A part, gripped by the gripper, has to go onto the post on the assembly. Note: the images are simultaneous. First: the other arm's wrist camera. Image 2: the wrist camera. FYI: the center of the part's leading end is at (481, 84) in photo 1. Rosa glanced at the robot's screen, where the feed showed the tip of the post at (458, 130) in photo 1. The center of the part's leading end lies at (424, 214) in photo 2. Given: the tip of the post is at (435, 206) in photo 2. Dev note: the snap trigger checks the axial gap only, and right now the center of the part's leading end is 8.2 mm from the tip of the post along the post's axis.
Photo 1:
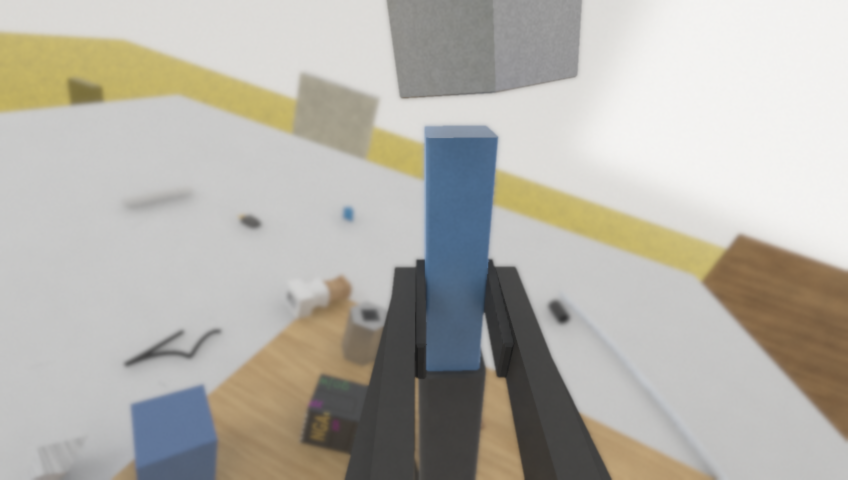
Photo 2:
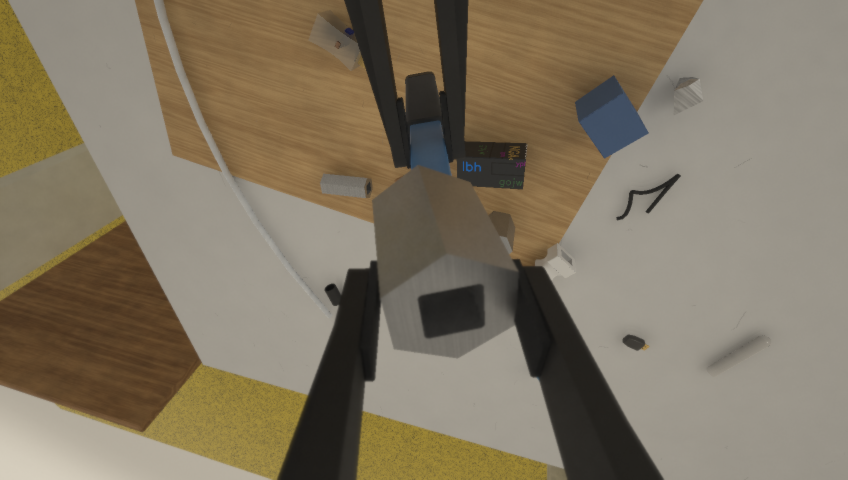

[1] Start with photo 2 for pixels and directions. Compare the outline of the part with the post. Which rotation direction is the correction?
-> Counterclockwise
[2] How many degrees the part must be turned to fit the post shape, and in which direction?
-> 2° counterclockwise
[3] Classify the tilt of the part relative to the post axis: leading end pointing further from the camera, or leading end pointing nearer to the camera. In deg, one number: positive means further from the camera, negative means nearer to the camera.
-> 0
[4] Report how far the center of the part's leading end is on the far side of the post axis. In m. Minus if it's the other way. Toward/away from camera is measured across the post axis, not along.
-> -0.003
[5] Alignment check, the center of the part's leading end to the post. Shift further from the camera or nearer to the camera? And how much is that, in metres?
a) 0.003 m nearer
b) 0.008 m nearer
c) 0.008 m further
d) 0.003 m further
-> d
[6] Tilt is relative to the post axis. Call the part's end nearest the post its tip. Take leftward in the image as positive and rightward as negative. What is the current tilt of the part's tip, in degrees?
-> 7°
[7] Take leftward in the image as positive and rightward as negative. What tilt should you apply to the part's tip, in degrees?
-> -7°
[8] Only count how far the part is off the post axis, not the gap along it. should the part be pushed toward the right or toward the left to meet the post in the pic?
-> toward the right
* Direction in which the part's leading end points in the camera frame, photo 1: [0.12, 0.89, 0.44]
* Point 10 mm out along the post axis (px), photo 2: (437, 226)
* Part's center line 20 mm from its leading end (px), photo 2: (437, 259)
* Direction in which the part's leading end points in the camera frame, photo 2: [-0.15, -0.59, 0.80]
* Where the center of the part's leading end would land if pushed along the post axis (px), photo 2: (423, 199)
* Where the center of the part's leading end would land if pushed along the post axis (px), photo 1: (478, 134)
